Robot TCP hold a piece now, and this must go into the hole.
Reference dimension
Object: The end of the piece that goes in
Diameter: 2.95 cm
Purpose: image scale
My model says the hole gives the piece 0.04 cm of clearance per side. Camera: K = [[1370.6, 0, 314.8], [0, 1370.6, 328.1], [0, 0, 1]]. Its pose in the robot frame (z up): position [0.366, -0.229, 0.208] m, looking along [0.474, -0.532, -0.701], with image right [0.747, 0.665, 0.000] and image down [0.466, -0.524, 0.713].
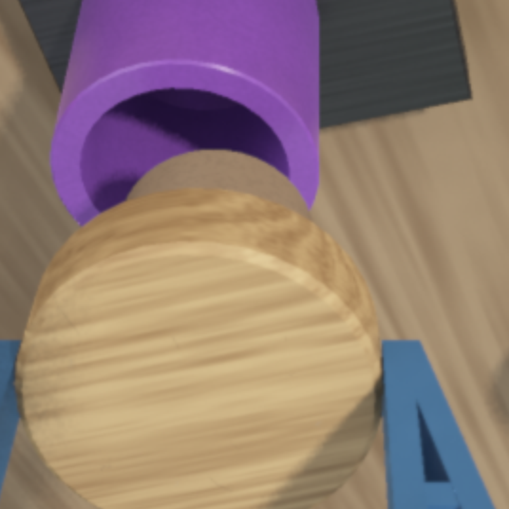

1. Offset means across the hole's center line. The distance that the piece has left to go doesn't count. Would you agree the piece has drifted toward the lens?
Yes
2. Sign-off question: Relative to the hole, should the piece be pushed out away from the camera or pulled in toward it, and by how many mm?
Out away from the camera, 4.2 mm
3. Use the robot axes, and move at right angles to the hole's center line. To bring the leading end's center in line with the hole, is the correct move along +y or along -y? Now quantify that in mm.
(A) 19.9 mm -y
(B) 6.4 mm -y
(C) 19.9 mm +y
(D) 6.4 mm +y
B
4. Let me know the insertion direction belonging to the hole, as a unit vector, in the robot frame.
[0.00, 0.00, -1.00]
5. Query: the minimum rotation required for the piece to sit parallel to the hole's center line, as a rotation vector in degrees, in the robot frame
[9, 7, 0]
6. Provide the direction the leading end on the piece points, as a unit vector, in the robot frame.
[0.13, -0.15, -0.98]
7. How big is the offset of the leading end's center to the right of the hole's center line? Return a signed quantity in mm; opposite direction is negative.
5.1
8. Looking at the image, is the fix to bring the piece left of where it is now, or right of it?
The fix is to bring it left.
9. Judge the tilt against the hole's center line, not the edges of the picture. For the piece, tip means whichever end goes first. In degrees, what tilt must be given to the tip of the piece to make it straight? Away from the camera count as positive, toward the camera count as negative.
-11.2°
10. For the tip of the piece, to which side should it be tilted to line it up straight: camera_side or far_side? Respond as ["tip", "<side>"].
["tip", "camera_side"]
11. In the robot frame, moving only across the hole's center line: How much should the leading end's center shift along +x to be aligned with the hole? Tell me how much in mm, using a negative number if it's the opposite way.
-1.9
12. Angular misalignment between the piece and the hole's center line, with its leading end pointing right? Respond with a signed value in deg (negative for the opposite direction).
1.1
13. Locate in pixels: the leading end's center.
(216,237)
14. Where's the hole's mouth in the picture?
(185,174)
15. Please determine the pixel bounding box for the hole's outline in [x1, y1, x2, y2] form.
[80, 88, 289, 251]
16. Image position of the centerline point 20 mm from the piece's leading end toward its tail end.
(208,320)
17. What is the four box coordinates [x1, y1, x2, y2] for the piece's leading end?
[119, 150, 313, 317]
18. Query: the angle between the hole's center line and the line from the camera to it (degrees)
39.3
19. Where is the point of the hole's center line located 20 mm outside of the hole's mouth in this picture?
(175,268)
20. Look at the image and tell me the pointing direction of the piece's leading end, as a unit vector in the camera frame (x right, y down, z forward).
[-0.01, -0.56, 0.83]
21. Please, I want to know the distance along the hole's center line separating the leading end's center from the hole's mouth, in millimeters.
17.7
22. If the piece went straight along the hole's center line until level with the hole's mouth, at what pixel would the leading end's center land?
(222,154)
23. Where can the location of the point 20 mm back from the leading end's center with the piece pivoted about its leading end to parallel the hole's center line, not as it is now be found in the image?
(208,344)
